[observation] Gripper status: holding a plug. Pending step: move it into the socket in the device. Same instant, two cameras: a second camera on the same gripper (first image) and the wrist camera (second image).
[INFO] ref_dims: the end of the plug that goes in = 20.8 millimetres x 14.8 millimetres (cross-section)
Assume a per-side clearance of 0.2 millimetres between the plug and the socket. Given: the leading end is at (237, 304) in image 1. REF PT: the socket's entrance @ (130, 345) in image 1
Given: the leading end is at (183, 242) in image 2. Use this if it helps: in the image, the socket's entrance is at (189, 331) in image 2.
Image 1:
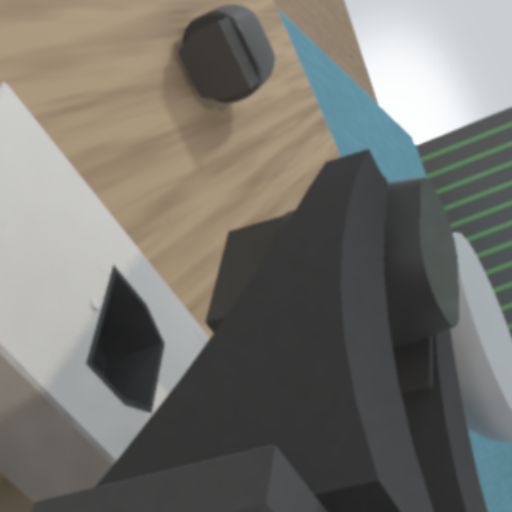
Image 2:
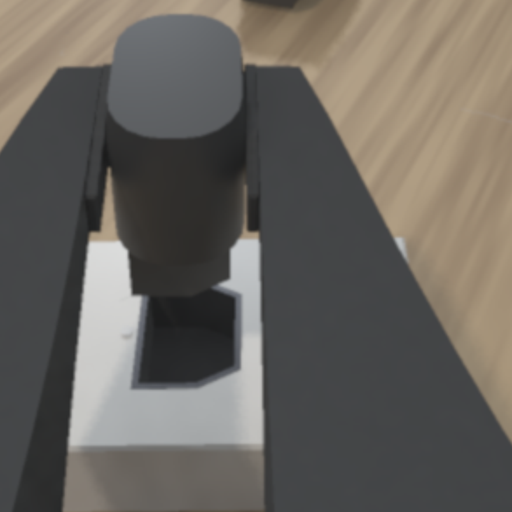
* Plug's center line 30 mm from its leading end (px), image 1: (407, 258)
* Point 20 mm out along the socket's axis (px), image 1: (236, 304)
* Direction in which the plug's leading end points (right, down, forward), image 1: [-0.94, 0.27, 0.20]
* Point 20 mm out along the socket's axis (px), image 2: (182, 242)
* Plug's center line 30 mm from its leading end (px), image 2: (177, 102)
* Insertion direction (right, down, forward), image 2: [0.02, 0.85, 0.53]
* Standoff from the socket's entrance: 20.1 mm
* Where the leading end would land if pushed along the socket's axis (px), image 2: (190, 331)
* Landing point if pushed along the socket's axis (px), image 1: (130, 346)
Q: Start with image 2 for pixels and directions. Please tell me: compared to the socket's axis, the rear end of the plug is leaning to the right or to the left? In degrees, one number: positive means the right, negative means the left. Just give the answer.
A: +1
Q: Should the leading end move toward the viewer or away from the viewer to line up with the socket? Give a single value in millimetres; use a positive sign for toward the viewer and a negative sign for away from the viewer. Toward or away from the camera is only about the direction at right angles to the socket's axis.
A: -0.1
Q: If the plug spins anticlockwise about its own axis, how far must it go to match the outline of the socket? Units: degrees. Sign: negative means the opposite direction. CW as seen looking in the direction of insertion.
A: -1
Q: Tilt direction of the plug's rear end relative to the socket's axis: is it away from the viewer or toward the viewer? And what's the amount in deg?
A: Toward, 6°
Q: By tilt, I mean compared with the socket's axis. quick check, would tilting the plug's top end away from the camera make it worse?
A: no
